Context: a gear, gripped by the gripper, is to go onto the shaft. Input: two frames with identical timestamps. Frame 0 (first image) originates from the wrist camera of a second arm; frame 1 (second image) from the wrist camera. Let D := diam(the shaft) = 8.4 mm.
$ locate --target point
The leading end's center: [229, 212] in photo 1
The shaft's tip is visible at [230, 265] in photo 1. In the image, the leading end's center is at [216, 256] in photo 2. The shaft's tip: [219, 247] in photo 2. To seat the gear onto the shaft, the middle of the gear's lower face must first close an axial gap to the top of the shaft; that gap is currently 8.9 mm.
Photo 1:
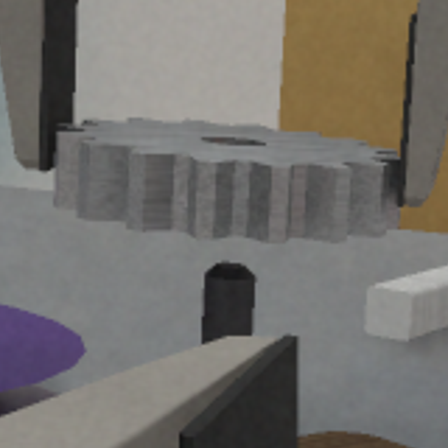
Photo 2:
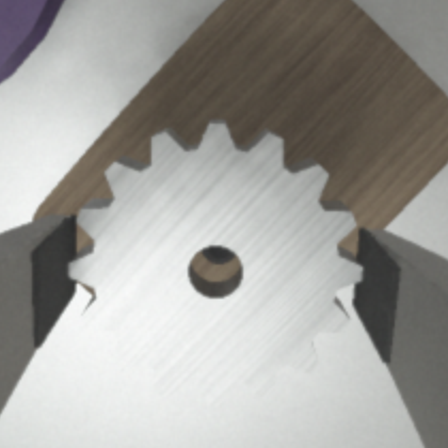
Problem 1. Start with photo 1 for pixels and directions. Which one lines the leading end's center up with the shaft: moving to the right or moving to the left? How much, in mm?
Right, 0.6 mm
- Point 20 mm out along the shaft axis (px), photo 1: [236, 146]
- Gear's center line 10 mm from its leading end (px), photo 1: [232, 153]
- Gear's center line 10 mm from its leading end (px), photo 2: [215, 269]
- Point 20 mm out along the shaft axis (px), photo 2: [218, 272]
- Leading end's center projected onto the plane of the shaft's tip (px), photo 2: [216, 246]
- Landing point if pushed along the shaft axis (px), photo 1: [227, 264]
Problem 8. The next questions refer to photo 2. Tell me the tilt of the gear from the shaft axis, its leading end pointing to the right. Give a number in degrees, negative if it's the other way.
0
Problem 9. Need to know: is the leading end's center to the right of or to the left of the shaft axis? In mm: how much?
Left, 0.6 mm
